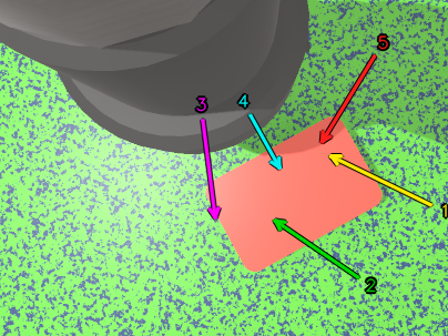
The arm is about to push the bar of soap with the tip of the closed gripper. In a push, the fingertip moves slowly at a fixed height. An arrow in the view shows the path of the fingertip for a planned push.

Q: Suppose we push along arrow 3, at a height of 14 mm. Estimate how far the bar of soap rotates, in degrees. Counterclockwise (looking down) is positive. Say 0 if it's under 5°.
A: 29
